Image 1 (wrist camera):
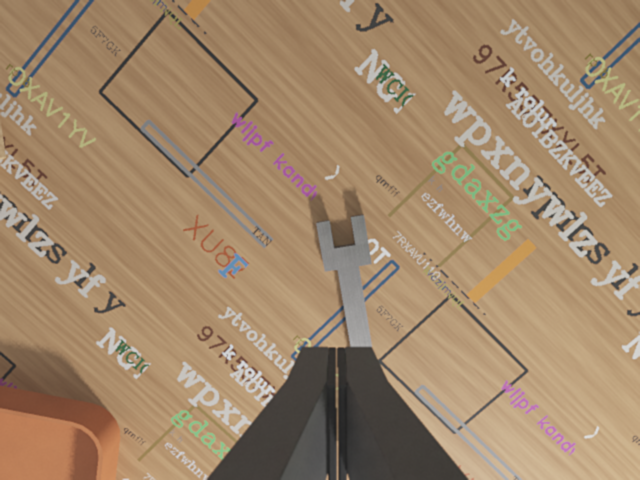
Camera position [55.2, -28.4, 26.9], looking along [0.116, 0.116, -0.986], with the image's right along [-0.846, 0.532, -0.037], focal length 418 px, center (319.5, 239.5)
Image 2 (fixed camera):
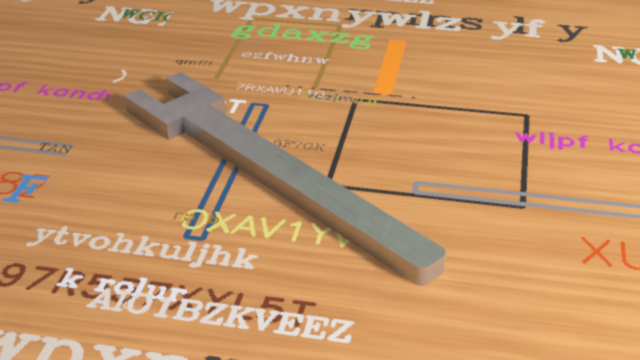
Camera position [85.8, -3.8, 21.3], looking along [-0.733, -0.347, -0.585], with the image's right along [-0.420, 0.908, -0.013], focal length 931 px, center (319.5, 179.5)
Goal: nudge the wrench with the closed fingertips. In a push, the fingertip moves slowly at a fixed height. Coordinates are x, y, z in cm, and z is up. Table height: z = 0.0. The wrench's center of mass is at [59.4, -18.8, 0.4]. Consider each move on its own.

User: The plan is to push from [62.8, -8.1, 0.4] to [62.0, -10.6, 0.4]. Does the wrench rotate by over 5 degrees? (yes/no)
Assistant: no

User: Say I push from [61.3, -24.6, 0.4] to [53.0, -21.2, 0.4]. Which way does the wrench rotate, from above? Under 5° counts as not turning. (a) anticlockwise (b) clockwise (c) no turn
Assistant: b

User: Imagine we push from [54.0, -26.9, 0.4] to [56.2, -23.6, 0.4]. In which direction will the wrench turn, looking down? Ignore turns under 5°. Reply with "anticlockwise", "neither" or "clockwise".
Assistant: neither

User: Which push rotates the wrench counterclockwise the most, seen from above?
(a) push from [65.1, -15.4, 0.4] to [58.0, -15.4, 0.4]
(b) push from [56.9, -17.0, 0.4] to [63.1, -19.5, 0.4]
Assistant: (a)

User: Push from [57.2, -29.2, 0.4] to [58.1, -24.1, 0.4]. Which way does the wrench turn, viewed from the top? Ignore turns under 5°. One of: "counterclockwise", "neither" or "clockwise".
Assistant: neither
